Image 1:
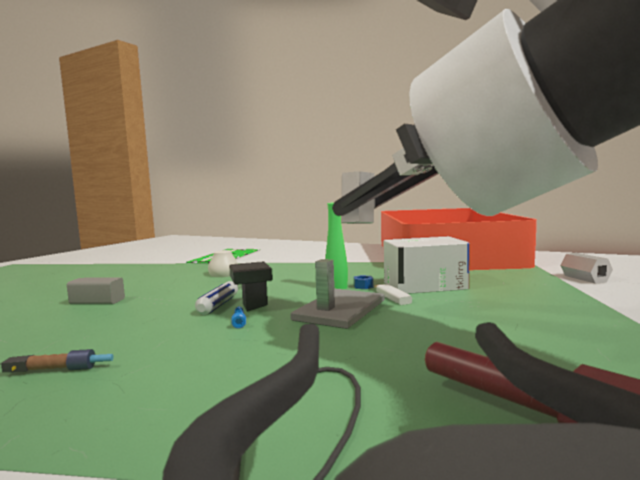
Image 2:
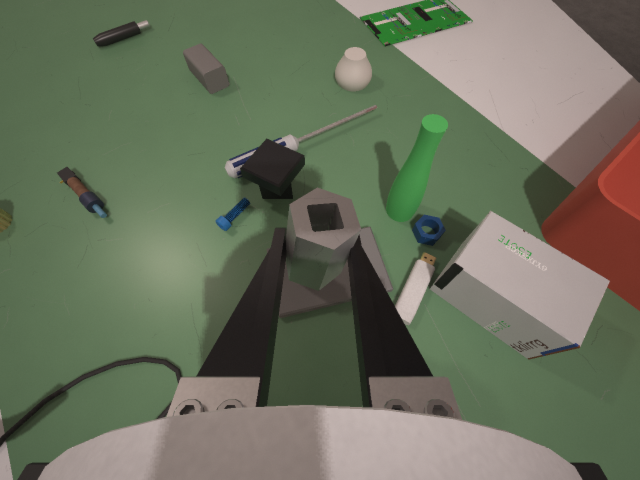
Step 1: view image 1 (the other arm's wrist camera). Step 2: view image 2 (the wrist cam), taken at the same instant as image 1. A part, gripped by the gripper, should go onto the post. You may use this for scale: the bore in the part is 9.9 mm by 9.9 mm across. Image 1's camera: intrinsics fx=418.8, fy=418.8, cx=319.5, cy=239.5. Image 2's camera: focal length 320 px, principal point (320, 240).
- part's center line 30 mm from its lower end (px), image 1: (357, 176)
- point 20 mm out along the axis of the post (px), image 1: (323, 230)
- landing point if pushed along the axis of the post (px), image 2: (313, 285)
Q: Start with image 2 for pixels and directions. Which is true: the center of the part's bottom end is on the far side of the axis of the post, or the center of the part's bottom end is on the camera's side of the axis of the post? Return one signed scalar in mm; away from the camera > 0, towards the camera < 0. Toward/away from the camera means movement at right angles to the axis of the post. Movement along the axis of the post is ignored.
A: -21.7
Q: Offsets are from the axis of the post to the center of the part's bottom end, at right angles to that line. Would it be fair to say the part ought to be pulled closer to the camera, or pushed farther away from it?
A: pushed
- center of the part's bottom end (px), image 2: (312, 263)
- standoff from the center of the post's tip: 24.7 mm
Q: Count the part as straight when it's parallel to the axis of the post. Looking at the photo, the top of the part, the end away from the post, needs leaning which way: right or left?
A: left
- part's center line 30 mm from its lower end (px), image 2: (324, 218)
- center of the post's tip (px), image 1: (324, 260)
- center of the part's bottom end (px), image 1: (357, 223)
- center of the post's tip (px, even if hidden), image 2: (294, 244)
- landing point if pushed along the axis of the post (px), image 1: (358, 261)
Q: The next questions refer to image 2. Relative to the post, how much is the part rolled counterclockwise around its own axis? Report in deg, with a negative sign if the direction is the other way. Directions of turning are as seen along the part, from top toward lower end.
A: -2
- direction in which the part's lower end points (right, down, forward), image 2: [-0.15, 0.52, 0.84]
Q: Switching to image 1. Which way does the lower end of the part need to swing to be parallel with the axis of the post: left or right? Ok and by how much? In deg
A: right, 2°
